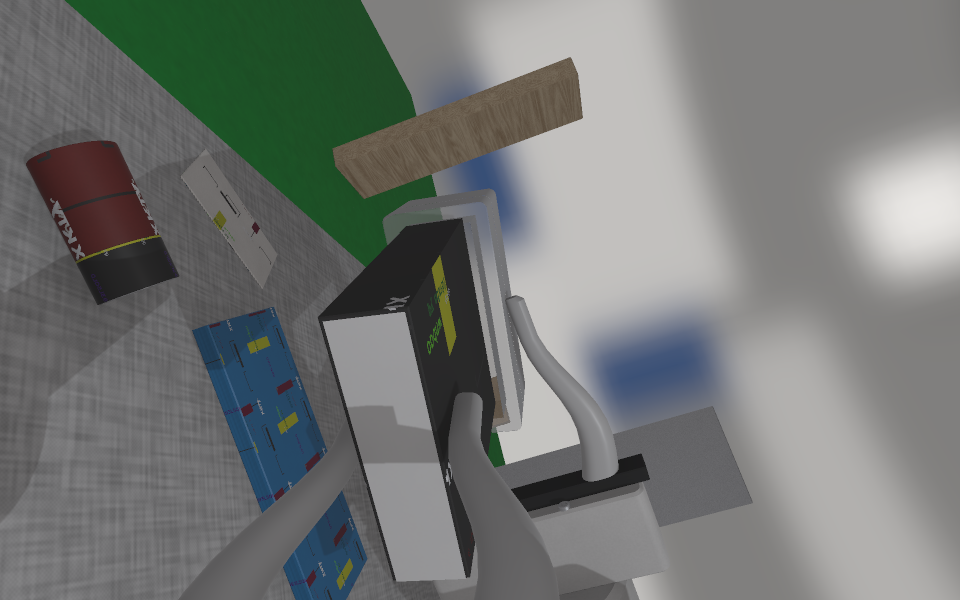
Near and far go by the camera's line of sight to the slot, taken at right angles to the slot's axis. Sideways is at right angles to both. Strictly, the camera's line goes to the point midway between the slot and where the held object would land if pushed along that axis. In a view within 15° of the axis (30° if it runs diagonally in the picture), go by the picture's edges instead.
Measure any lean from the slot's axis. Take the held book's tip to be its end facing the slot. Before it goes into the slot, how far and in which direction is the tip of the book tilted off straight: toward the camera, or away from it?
2° toward the camera

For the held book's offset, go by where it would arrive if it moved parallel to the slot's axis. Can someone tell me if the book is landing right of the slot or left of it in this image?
It's landing left of it.

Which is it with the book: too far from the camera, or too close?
Too close to the camera, 4.8 mm.

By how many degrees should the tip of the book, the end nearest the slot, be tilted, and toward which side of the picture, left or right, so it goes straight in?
2° to the right

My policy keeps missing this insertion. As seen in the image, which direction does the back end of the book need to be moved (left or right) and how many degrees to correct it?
Left, 2 degrees
